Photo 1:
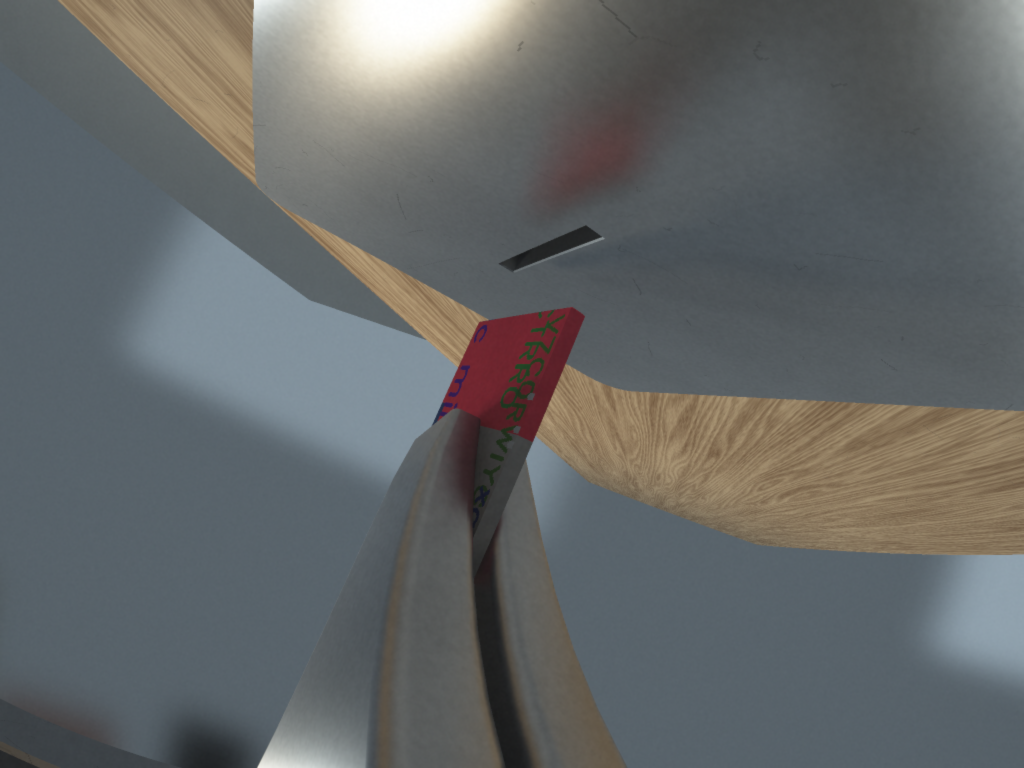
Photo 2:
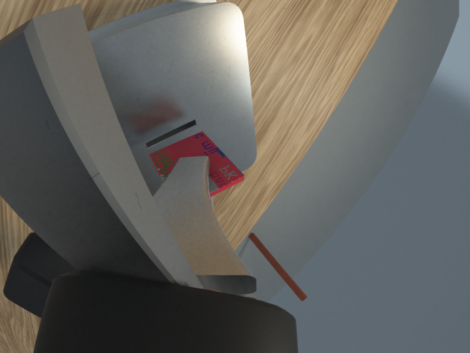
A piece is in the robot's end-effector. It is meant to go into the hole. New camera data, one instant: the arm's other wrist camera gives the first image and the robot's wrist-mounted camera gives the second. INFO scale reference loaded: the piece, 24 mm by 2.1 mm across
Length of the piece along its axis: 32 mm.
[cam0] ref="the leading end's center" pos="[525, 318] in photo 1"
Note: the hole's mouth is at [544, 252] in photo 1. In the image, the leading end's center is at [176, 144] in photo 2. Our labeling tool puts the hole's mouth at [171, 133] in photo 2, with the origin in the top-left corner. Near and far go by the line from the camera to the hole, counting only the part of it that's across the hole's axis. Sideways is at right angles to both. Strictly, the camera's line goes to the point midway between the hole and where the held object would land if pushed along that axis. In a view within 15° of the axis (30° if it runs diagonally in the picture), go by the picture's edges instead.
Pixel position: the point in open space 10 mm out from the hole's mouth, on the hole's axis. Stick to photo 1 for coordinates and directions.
[516, 314]
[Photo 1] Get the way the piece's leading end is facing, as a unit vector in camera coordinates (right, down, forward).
[0.39, -0.90, 0.18]
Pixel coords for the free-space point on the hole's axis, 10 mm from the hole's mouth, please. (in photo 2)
[179, 144]
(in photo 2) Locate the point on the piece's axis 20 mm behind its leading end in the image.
[196, 172]
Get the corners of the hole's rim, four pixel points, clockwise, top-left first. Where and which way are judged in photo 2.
[145, 143], [194, 120], [196, 124], [147, 148]
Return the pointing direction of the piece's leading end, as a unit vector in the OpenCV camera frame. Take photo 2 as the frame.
[-0.53, -0.58, 0.62]
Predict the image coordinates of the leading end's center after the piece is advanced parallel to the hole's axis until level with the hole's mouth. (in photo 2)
[168, 133]
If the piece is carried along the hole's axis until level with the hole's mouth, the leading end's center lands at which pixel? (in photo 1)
[553, 254]
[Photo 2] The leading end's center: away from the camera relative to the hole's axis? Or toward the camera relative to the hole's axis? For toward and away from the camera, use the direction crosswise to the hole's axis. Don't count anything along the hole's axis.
Toward
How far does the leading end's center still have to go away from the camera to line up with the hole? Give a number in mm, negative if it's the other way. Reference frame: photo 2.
+1
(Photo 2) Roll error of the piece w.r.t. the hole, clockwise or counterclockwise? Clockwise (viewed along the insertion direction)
Clockwise
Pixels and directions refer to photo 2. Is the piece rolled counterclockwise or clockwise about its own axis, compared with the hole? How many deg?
3 degrees clockwise
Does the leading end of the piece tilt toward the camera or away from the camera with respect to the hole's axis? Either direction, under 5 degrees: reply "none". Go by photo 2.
none
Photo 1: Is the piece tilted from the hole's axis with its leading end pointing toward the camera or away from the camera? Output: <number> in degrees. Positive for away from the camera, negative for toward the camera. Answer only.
+1
